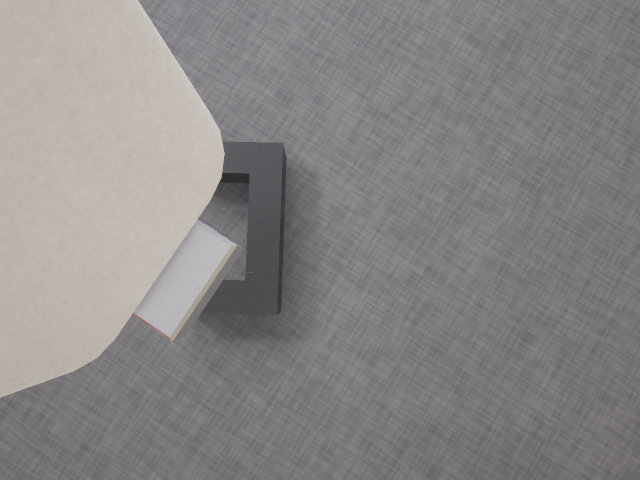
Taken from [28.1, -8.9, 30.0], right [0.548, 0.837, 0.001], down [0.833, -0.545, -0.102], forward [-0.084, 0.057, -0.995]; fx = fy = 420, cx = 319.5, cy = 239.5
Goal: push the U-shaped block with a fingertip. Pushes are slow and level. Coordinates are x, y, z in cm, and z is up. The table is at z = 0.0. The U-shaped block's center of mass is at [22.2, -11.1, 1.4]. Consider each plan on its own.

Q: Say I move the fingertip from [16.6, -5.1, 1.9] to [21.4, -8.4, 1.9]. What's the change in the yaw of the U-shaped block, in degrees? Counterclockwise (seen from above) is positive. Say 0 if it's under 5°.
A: -10

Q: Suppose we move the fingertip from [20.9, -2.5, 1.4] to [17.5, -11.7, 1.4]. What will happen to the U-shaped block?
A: It slides, and turns counterclockwise by about 40° (seen from above).

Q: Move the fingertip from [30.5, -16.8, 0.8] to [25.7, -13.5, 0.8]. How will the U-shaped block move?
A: It slides along with almost no turn.

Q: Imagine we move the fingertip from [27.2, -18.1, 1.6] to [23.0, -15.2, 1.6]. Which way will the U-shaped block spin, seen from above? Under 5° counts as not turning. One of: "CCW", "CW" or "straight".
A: CW

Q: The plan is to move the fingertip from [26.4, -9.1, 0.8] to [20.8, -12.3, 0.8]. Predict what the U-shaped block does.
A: It slides, and turns clockwise by about 25° (seen from above).

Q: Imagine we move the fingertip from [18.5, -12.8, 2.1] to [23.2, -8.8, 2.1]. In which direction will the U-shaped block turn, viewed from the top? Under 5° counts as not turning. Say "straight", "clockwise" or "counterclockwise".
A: clockwise

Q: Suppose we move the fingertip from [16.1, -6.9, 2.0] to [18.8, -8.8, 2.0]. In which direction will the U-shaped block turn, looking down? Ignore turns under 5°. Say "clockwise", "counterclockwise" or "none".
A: none

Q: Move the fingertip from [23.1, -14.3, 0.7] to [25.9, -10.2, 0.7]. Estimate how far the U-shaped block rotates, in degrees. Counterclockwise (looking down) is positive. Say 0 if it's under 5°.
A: 23

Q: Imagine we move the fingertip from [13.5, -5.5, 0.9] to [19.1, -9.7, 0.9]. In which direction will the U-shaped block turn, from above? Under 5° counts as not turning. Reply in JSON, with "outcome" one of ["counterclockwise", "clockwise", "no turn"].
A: {"outcome": "no turn"}

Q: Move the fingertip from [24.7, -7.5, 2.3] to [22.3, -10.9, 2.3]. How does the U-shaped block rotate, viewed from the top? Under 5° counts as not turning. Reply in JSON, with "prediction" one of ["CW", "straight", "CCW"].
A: {"prediction": "straight"}
